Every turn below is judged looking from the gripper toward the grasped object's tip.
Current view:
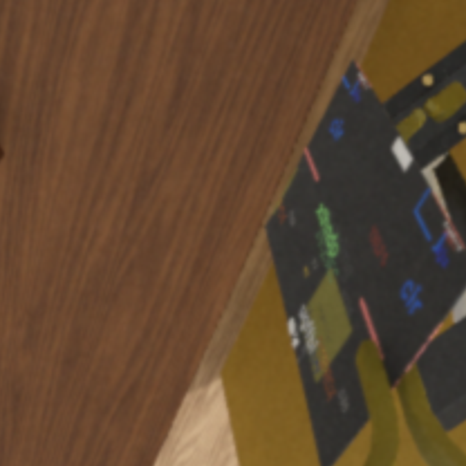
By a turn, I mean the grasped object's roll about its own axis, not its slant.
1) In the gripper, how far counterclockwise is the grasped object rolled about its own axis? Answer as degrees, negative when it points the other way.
-19
